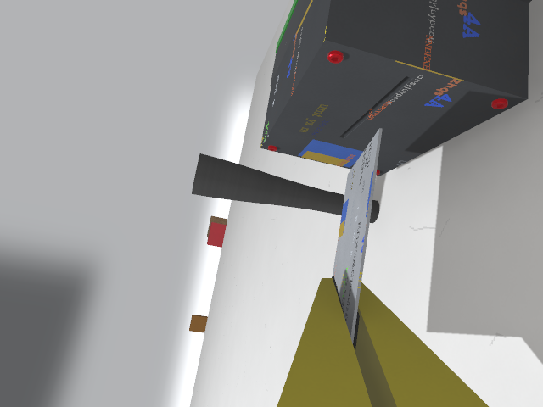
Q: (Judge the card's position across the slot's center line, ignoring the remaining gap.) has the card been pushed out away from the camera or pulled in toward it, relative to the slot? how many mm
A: pushed out away from the camera, 2.6 mm
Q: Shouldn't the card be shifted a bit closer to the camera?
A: Yes
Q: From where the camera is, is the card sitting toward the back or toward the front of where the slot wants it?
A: back
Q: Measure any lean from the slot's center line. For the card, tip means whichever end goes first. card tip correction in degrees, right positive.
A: -2
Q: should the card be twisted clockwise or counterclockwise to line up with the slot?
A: clockwise
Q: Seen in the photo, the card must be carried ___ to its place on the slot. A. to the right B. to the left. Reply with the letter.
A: A
